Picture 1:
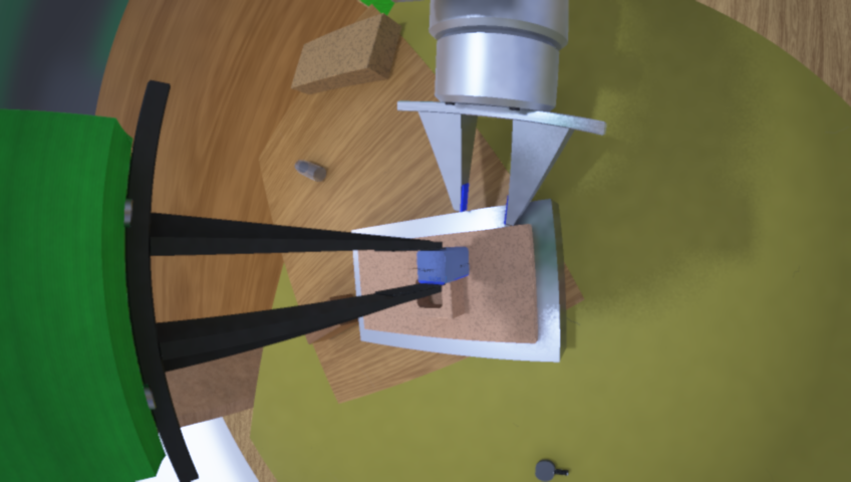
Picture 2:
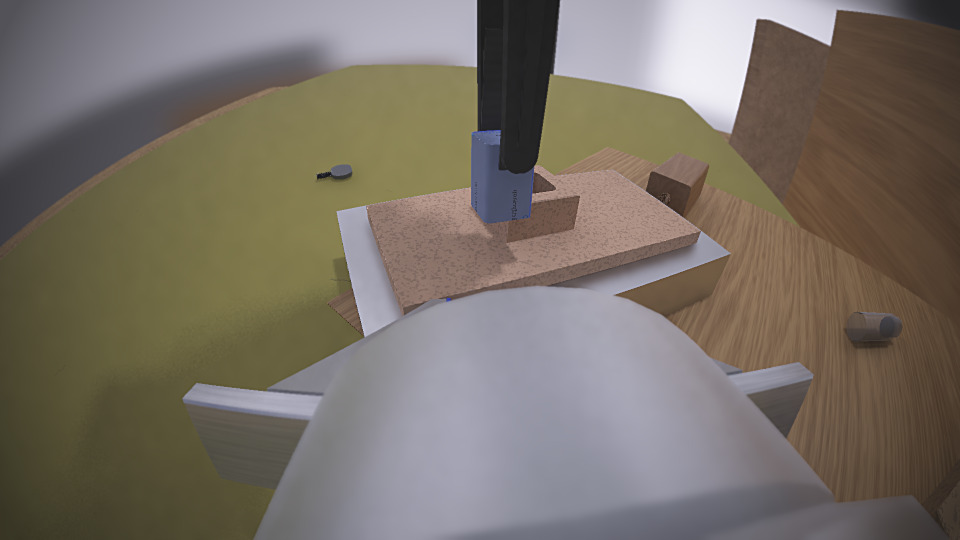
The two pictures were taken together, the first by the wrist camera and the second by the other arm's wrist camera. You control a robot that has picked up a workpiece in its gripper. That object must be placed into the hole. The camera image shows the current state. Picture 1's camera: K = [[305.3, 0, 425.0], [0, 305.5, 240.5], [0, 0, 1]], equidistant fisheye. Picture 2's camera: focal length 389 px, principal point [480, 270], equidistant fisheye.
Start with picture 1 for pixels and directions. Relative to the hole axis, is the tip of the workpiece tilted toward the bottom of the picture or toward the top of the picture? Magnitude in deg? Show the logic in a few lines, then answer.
Tip at [455, 261]
20 mm back along its center line: [435, 266]
If it were straight, that would be at [435, 263]
The difference has a component of 2.6 px toward the bottom of the picture
At about 2.09 px/mm, that's 2.6 / 2.09 = 1.2 mm
Its tail end leans asin(1.2 / 20) = 3° that way, so its tip points toward the top of the picture
Answer: up, 3°

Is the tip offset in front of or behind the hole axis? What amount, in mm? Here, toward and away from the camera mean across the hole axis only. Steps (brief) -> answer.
Picture 1: tip at [455, 261], hole at [428, 293]
Picture 2: tip at [500, 210], hole at [527, 182]
Let g be the gap along the axis, d the offset away from picture 1's camera, and s the offset downward in picture 1
s ≈ -14.4 mm
In picture 1 it looks -18.1 mm out along the axis: 0.58 g + 0.82 d + 0.06 s = -18.1
In picture 2 it looks -9.7 mm out along the axis: 0.91 g + 0.26 d + 0.32 s = -9.7
Solving: g = 0.5 mm, d = -21.4 mm
Answer: in front, 21.4 mm
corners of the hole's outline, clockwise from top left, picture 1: [415, 278], [440, 277], [442, 308], [417, 307]
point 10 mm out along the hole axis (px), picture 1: [418, 295]
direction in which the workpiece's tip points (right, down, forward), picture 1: [0.56, -0.06, 0.83]
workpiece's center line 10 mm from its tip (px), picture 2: [501, 181]
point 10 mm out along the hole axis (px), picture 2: [529, 158]
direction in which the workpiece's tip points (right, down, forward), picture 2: [-0.01, 0.82, 0.57]
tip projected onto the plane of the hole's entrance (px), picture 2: [500, 212]
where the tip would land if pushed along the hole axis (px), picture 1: [456, 261]
